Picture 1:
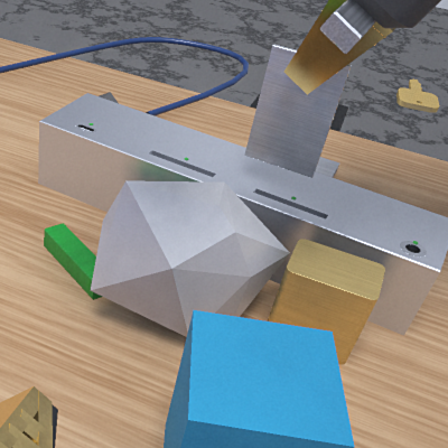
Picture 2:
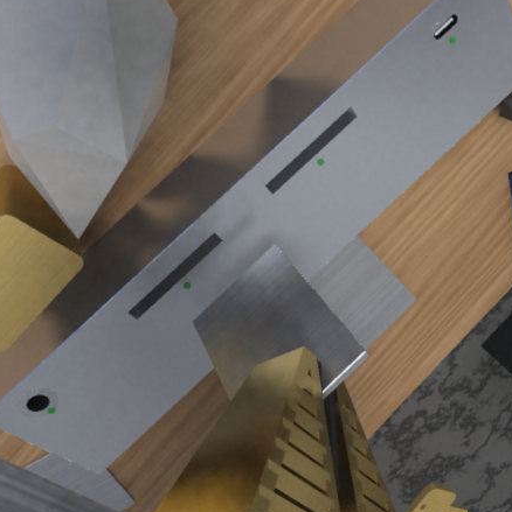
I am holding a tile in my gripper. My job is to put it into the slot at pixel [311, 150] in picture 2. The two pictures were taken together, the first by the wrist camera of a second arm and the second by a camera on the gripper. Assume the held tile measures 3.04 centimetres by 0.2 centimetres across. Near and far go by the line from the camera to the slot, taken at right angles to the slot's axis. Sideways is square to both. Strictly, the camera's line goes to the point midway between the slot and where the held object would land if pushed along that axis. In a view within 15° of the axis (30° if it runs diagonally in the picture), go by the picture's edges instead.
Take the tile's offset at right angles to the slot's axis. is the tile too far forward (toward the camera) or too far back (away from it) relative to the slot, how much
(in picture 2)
too far back, 10.1 mm
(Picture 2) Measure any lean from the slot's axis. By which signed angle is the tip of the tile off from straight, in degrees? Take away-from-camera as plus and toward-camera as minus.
-2°
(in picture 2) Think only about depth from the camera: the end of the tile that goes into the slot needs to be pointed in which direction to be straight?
Away from the camera
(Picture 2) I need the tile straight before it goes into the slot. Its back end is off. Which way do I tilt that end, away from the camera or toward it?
Toward the camera.
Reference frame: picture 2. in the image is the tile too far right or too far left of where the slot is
too far left
